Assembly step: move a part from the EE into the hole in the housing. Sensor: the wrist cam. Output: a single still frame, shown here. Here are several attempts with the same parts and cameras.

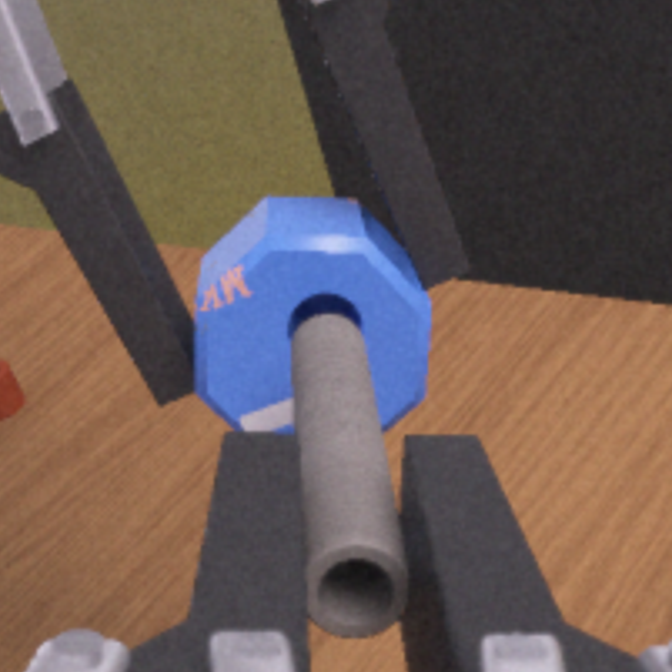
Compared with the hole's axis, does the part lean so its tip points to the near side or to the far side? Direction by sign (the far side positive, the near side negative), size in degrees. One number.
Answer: 0

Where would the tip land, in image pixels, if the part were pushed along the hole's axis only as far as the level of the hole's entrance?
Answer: (325, 329)

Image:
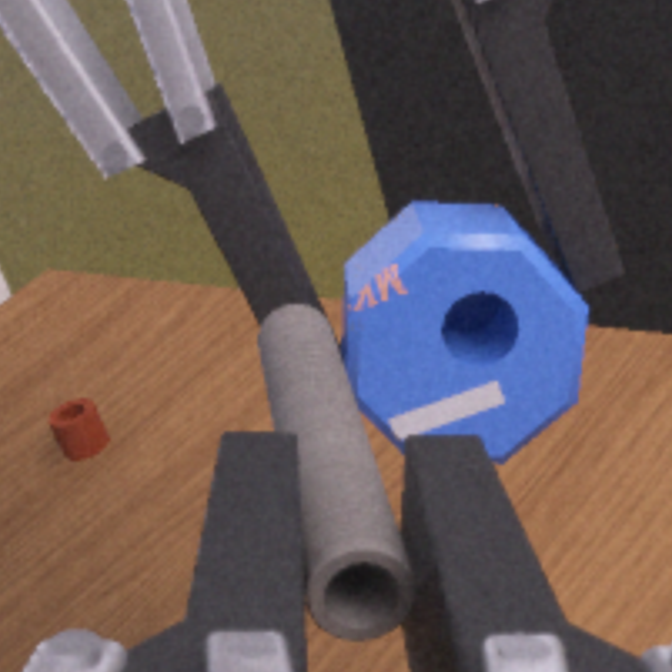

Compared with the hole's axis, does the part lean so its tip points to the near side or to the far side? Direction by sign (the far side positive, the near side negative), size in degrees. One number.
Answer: -6

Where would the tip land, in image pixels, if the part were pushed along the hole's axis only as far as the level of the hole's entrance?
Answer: (295, 326)

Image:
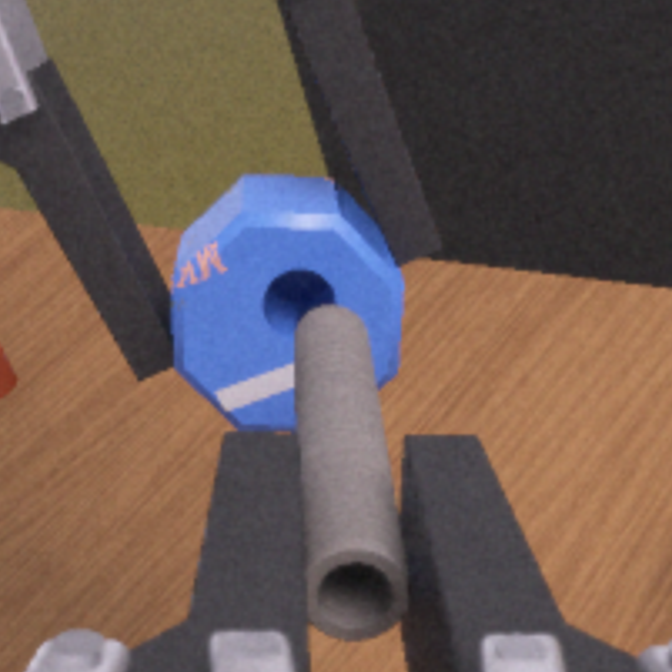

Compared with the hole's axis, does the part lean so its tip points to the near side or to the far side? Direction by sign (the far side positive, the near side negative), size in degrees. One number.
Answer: -1

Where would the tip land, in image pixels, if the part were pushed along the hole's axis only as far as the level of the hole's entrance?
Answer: (327, 308)

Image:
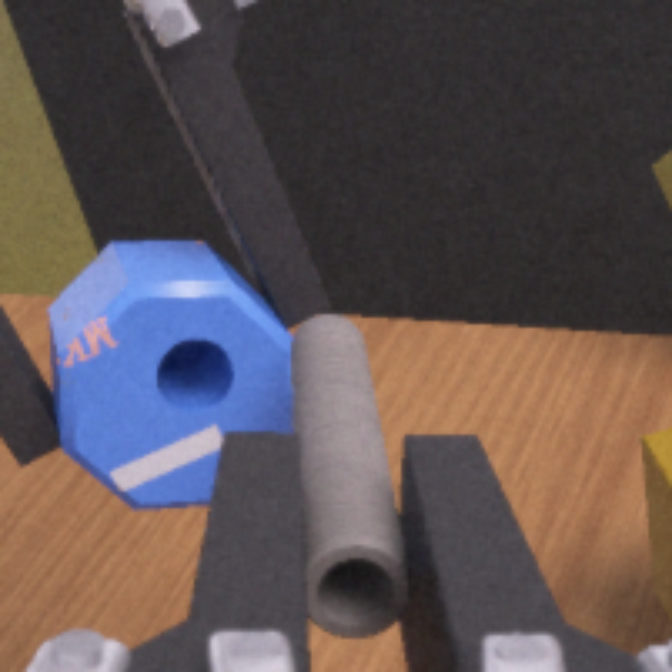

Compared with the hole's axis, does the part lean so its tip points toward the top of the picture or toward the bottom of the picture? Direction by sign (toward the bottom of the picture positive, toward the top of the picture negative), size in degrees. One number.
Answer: -1

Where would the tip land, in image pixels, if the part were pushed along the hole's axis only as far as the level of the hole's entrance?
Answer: (317, 337)

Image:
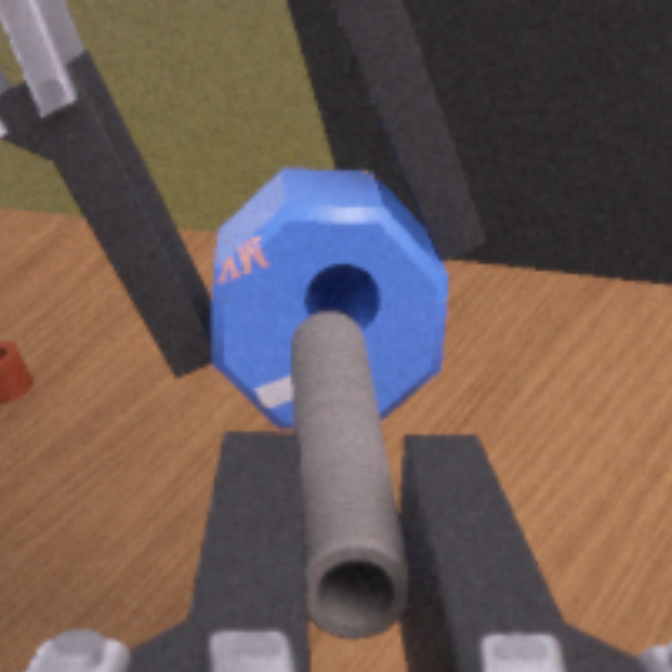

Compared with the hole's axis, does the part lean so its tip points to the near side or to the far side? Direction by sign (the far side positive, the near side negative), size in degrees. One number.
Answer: 0

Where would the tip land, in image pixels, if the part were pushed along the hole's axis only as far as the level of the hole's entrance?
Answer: (324, 321)

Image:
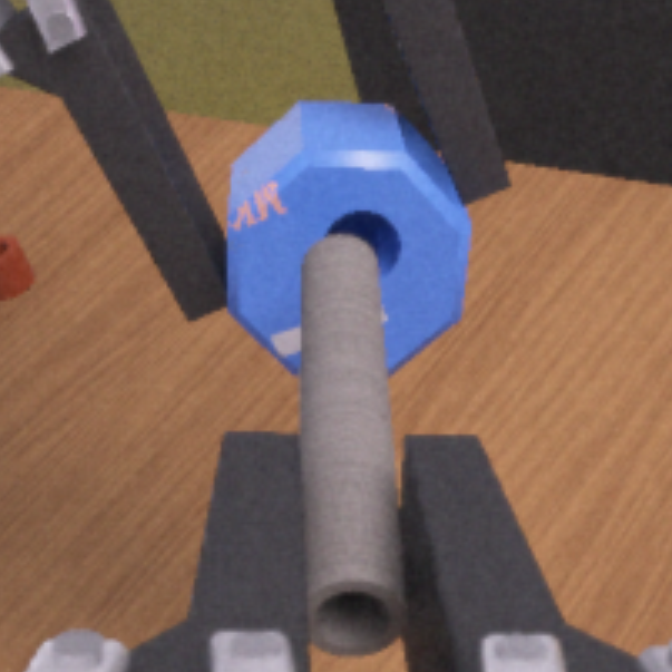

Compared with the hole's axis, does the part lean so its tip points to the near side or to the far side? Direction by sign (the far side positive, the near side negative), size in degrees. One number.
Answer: -6

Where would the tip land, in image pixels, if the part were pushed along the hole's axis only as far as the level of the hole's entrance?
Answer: (337, 243)

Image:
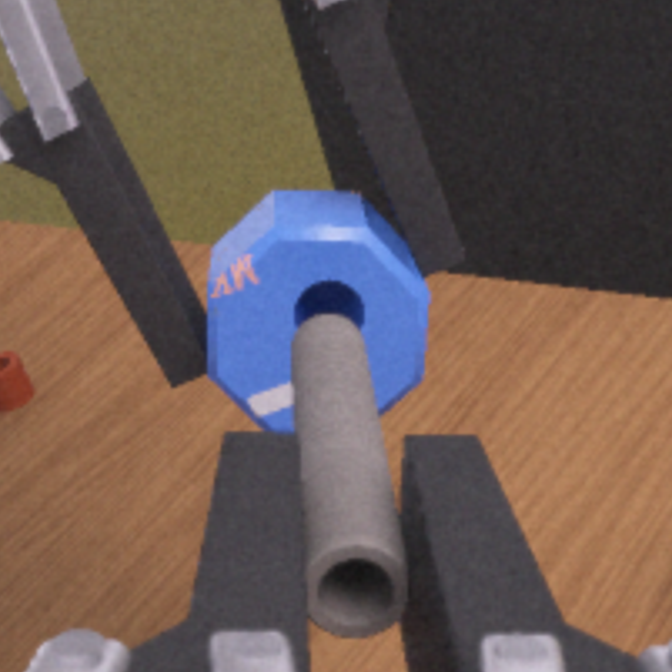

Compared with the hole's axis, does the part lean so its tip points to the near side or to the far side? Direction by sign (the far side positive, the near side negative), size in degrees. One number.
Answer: 0

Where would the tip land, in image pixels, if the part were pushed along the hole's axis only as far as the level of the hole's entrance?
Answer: (322, 303)

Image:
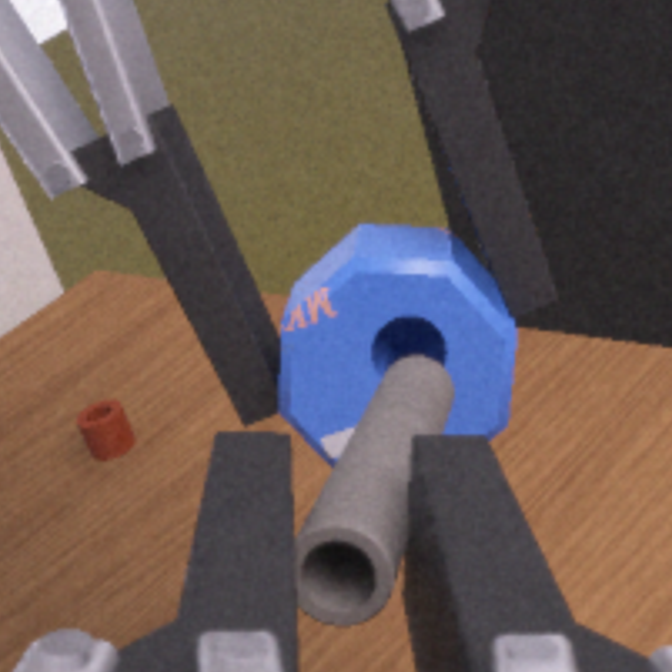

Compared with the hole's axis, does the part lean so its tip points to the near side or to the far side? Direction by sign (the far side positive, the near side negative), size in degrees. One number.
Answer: 3

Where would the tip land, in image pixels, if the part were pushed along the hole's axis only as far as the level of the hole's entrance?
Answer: (417, 372)
